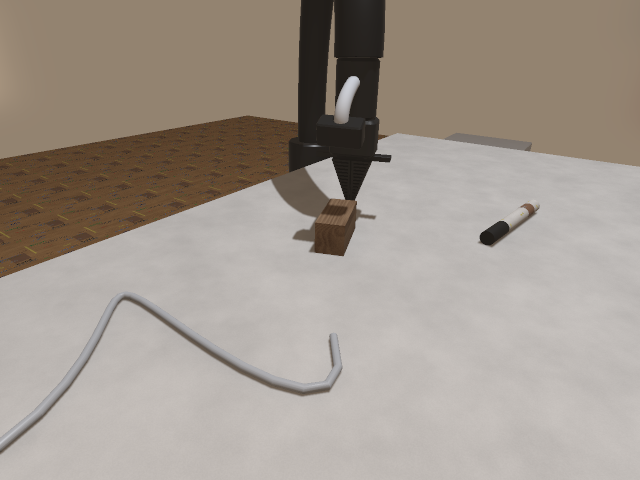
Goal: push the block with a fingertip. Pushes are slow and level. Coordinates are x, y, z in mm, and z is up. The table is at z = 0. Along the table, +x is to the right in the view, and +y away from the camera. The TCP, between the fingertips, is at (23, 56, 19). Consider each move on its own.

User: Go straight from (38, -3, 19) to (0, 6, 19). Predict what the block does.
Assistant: It slides, and turns counterclockwise by about 40° (seen from above).

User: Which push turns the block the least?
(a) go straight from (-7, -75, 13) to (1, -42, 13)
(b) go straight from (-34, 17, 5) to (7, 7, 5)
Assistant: (a)

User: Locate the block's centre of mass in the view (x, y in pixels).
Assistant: (336, 225)
